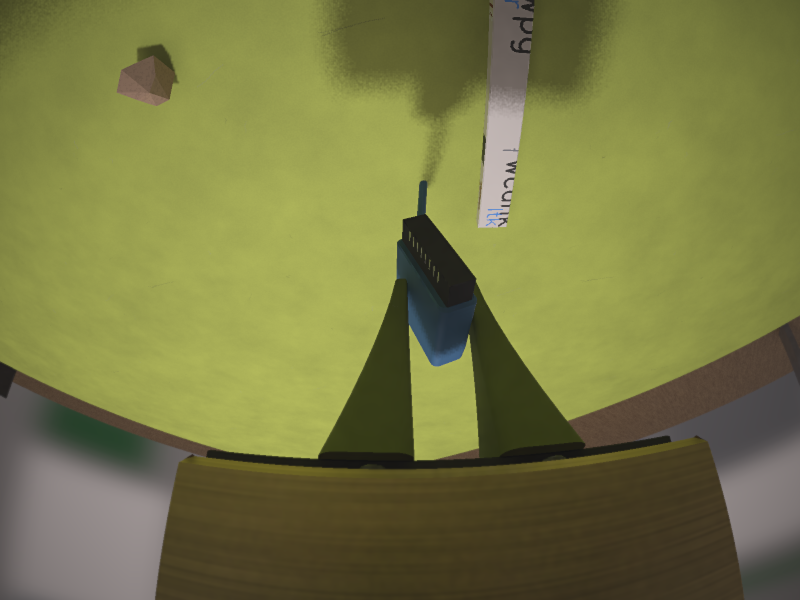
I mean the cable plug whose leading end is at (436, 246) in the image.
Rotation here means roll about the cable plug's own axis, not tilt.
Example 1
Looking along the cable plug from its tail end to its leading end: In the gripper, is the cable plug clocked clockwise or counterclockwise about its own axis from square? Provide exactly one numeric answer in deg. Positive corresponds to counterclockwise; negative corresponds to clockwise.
-22

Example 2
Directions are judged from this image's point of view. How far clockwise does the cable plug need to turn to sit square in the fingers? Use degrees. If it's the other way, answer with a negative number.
22

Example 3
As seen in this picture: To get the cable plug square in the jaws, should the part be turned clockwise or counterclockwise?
Clockwise
